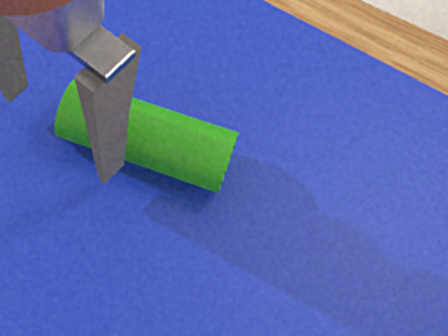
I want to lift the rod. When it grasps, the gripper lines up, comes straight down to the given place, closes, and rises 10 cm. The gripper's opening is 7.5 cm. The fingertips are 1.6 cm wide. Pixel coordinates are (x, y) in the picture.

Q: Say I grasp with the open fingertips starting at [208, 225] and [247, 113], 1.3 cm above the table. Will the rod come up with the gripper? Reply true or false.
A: true
